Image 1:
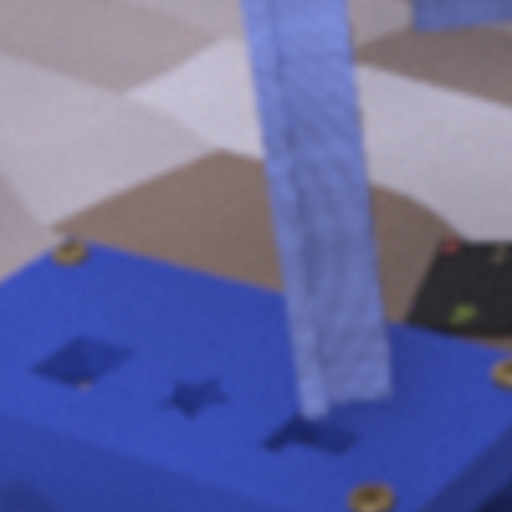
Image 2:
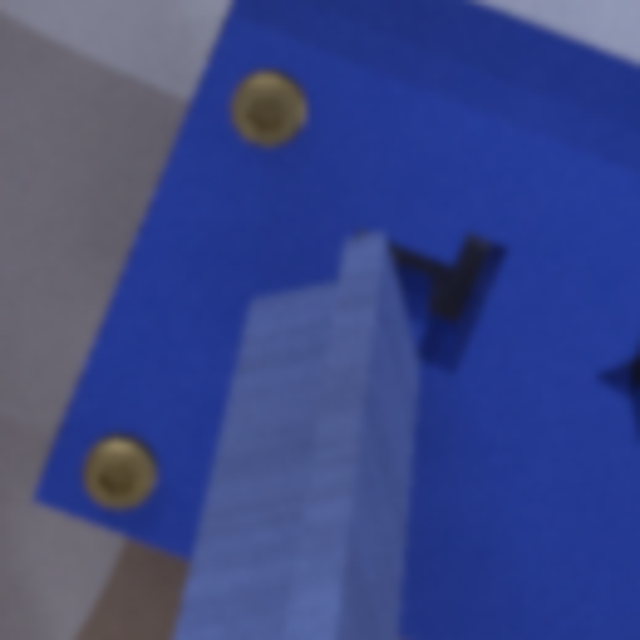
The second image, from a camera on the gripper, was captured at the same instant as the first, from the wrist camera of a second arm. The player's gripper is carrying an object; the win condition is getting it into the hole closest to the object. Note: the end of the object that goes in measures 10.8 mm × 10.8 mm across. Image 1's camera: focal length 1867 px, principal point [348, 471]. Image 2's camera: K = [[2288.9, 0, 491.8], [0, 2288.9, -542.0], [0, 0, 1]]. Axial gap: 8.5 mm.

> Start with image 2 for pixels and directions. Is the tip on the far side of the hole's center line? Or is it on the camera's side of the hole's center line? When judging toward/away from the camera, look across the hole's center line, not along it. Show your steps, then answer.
Image 2: tip at [330, 314], hole at [414, 285]
Image 1: tip at [348, 390], hole at [317, 435]
Let g be the gap along the axis, d the offset away from image 2's camera, and s the offset to the right in image 2
s ≈ -6.0 mm
In image 2 it looks 2.5 mm out along the axis: 0.47 g + 0.88 d + 0.03 s = 2.5
In image 1 it looks 5.0 mm out along the axis: 0.84 g + 0.48 d + 0.25 s = 5.0
Solving: g = 8.6 mm, d = -1.6 mm
=> Camera's side
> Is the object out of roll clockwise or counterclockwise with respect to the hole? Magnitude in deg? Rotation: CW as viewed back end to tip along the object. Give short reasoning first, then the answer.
Across its tip, its midline runs from [259, 330] to [402, 299]
Matched to the hole, that would run from [262, 288] to [399, 340]
So it's rolled about 35° counterclockwise
=> 35° counterclockwise
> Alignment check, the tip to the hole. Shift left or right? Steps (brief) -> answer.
Tip at [330, 314], hole at [414, 285]
Gap along the axis ≈ 8.5 mm
Pushed straight in, it lands at [339, 258]
Its miss has a component of 77.3 px left
Scale that way ≈ 12.97 px/mm
Offset = 77.3 / 12.97 = 6.0 mm
=> Right
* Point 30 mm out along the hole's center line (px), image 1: [286, 227]
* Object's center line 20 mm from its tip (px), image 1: [329, 247]
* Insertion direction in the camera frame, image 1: [0.11, 0.82, 0.56]
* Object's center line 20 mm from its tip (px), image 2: [305, 473]
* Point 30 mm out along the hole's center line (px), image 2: [393, 519]
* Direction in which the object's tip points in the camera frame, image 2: [0.01, -0.14, 0.99]
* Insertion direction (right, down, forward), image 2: [0.01, -0.14, 0.99]
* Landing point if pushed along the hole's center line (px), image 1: [356, 446]
